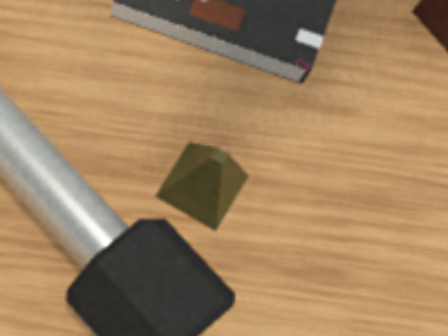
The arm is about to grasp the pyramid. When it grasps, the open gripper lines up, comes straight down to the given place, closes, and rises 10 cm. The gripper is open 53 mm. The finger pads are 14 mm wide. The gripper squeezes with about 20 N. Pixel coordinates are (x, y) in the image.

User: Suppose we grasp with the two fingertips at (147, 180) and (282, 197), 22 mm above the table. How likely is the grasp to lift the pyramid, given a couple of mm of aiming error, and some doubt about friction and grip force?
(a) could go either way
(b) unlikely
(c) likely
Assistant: a
